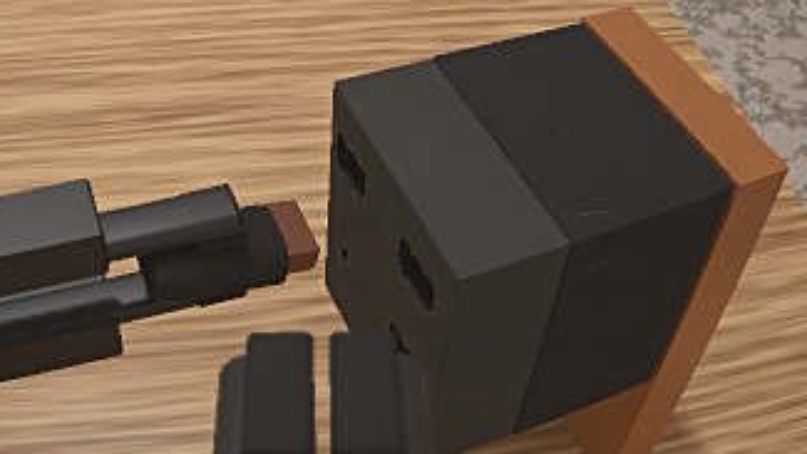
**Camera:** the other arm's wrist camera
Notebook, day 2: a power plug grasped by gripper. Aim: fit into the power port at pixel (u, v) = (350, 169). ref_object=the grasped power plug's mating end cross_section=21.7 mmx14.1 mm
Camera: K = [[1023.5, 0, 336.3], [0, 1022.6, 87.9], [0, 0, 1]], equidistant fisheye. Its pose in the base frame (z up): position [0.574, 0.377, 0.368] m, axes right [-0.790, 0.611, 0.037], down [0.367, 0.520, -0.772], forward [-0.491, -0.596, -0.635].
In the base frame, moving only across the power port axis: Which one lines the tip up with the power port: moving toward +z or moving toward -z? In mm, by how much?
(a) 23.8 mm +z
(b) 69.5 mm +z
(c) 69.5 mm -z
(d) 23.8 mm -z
a
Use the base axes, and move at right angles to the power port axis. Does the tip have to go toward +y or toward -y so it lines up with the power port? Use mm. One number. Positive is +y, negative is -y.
-2.0
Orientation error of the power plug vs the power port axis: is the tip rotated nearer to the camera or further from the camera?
further
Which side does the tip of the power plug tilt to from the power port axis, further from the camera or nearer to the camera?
further
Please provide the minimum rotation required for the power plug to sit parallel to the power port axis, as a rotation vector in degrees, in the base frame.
[3, 10, -1]
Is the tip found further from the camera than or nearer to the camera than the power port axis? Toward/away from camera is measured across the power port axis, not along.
further
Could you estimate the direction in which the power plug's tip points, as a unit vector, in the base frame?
[-0.95, 0.24, -0.19]
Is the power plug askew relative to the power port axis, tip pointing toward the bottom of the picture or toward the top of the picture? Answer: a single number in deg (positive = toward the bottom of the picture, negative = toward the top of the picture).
6
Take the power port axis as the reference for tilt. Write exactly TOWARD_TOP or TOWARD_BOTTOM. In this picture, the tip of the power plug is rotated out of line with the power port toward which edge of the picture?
TOWARD_BOTTOM
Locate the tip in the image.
(303, 238)
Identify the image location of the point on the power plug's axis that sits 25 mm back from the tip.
(230, 250)
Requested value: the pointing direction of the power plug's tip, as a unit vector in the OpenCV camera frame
[0.89, -0.08, 0.44]
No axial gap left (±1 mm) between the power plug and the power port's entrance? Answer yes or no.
no
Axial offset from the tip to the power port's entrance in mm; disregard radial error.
15.8 mm
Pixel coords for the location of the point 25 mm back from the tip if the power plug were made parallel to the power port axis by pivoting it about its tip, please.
(228, 258)
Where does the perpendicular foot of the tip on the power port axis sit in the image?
(302, 181)
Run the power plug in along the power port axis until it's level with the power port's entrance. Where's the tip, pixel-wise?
(349, 226)
